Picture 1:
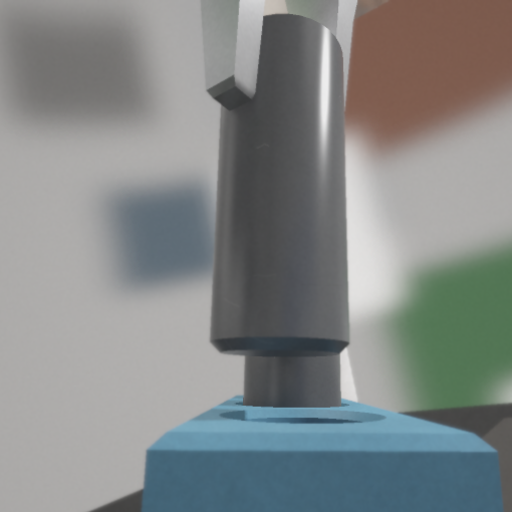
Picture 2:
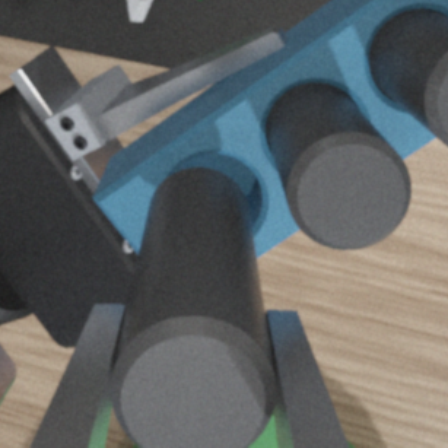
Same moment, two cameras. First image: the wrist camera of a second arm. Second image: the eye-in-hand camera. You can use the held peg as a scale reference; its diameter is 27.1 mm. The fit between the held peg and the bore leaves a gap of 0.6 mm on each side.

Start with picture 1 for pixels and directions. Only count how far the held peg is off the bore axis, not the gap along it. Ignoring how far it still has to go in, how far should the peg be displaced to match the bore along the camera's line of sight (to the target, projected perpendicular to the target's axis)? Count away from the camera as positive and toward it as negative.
+2.2 mm

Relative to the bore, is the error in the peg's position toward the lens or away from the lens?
Toward the lens

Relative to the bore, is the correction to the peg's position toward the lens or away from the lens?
Away from the lens

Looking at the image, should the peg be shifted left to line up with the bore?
No

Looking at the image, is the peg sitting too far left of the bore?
Yes

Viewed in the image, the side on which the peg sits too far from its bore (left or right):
Left
